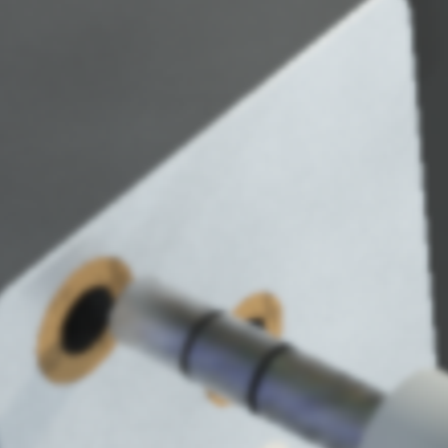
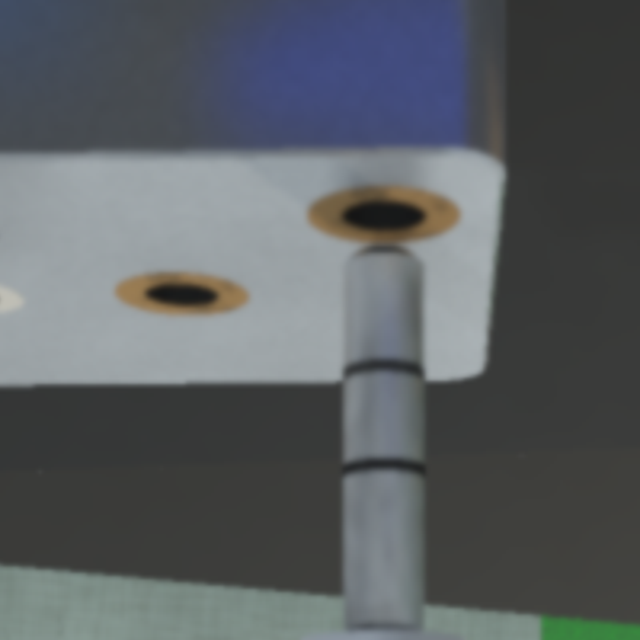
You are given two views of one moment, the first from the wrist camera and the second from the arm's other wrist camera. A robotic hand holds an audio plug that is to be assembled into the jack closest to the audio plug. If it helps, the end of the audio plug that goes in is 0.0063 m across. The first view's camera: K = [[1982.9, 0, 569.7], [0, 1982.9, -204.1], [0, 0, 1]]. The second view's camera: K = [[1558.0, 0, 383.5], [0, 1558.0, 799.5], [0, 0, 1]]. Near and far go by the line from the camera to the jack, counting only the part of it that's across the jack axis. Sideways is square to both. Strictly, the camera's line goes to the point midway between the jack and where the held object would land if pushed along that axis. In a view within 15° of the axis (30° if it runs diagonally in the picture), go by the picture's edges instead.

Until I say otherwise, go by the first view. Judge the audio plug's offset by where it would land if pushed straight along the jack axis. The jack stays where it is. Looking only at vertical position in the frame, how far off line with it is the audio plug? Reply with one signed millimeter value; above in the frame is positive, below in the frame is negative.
+3 mm
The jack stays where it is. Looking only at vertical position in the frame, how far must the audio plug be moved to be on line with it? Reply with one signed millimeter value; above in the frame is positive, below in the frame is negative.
-3 mm
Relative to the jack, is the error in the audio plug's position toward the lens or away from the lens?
Away from the lens
